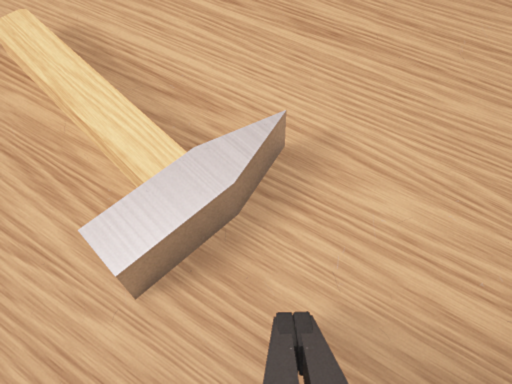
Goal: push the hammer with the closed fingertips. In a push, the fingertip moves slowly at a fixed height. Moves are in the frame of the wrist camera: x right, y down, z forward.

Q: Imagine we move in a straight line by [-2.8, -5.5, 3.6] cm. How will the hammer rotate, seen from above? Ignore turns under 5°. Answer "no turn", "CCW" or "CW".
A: CCW
